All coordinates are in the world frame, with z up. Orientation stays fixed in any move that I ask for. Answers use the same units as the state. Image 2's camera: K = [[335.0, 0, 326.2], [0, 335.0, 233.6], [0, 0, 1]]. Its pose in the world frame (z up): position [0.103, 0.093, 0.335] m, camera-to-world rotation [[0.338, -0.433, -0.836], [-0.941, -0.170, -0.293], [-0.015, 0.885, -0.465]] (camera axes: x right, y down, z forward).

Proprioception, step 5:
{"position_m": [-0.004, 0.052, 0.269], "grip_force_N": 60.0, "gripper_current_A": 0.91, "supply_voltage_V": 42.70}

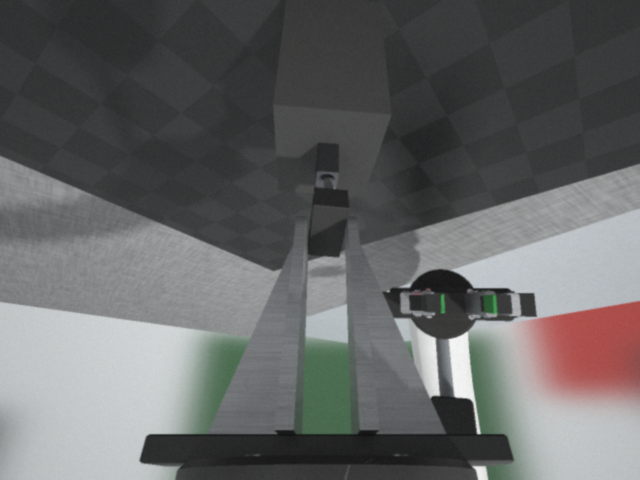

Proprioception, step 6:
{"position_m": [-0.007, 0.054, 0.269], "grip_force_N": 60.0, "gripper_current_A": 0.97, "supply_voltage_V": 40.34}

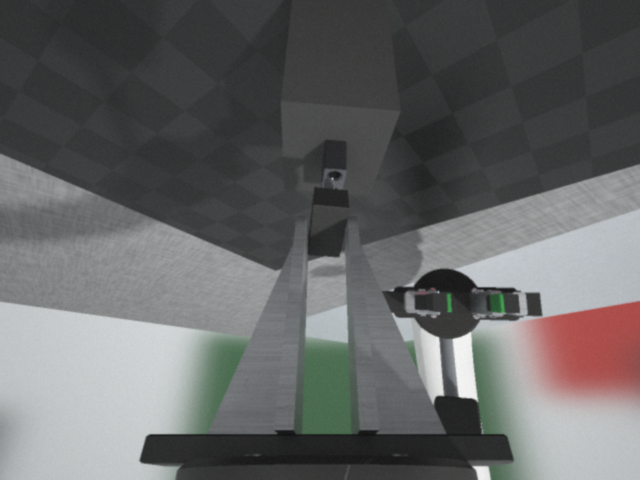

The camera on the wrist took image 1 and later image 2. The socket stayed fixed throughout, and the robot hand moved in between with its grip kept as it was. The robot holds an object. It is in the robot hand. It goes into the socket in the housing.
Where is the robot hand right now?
[-0.007, 0.054, 0.269]
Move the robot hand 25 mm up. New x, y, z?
[-0.007, 0.054, 0.294]
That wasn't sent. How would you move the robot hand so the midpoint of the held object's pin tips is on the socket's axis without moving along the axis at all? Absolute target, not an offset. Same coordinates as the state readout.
[-0.011, 0.050, 0.269]
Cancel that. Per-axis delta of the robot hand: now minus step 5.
[-0.003, 0.002, 0.000]
